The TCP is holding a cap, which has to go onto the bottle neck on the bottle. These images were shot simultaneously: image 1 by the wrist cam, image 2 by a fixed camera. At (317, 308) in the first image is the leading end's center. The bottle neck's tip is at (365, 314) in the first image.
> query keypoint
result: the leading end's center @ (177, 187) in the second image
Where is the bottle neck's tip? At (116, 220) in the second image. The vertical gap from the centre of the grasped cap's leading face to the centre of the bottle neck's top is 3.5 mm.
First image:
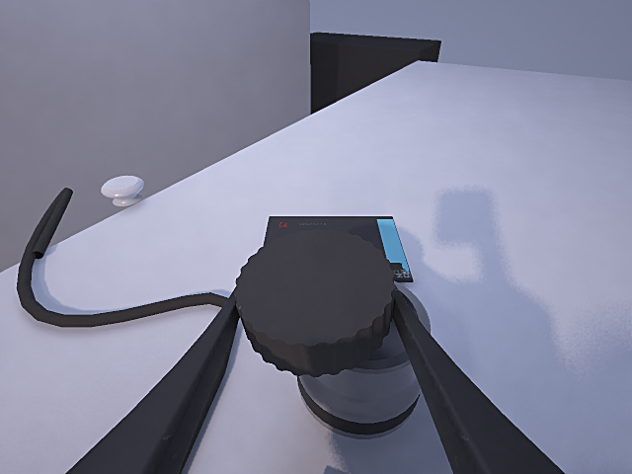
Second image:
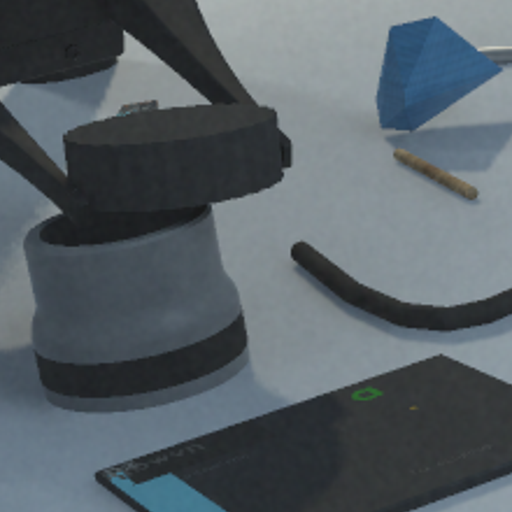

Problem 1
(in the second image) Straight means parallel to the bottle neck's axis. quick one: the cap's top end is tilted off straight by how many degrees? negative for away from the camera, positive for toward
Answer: -3°

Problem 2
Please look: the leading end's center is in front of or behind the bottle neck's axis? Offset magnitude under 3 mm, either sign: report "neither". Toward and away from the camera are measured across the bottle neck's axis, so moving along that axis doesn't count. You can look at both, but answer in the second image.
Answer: Behind

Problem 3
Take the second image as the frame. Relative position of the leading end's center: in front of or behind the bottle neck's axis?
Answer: Behind

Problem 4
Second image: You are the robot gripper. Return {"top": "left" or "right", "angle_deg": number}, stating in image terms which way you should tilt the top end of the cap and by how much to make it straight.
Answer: {"top": "left", "angle_deg": 4}
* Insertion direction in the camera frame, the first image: [0.00, 0.80, 0.59]
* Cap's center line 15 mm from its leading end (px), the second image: (170, 129)
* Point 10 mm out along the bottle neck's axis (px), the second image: (108, 182)
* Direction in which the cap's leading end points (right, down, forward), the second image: [0.11, 0.96, 0.24]
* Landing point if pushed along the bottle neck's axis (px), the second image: (179, 201)
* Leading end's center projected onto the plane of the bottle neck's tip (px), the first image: (317, 315)

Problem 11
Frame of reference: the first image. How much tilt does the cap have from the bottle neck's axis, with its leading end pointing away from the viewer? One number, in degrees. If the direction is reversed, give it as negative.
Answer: 2

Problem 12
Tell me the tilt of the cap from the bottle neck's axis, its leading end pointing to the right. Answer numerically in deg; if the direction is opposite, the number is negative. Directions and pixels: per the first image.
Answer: 5
